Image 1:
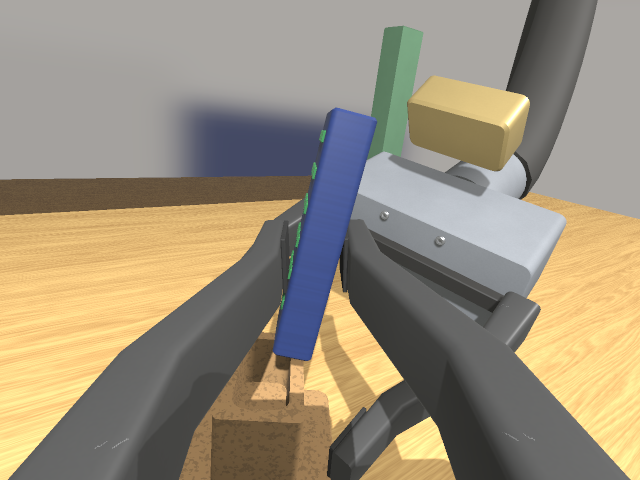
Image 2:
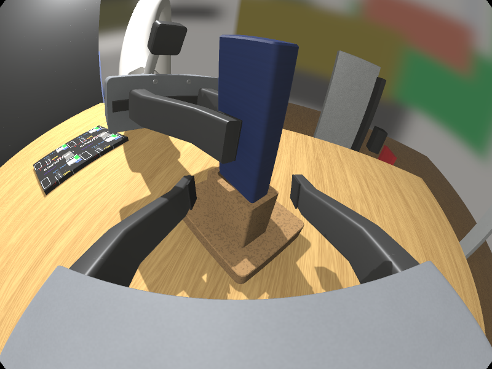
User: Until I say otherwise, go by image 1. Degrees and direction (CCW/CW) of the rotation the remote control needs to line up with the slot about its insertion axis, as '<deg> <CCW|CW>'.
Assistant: 2 CCW
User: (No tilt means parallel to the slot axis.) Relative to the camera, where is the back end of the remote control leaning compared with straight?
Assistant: Away from the camera
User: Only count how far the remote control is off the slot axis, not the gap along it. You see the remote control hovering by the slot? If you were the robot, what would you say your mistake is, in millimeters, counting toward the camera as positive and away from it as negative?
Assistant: -9.6 mm
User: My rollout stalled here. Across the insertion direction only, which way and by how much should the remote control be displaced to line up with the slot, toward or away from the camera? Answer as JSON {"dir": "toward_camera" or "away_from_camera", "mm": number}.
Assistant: {"dir": "toward_camera", "mm": 9.6}
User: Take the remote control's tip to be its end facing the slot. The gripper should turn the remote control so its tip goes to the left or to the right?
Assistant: So the tip goes to the right.
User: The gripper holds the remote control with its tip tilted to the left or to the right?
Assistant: The tip is tilted to the left.
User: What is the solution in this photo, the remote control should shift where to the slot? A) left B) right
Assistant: A
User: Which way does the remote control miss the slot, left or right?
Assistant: right
